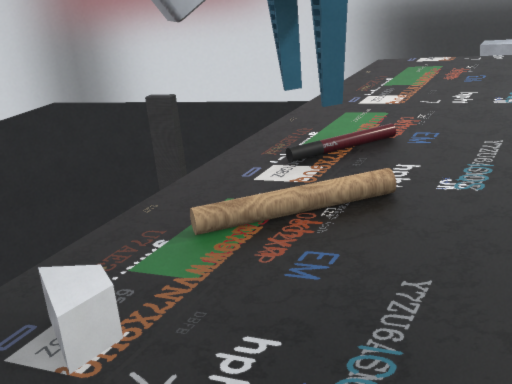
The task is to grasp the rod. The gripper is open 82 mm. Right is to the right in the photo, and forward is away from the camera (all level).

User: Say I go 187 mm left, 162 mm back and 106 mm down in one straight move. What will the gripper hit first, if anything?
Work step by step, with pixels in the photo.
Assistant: Path of the gripper's tip: [311, 96] to [62, 329]
Height above the table: 104 mm to -2 mm
After 218 mm, a finger hits the trapezoidal block at [110, 281].
Answer: The trapezoidal block
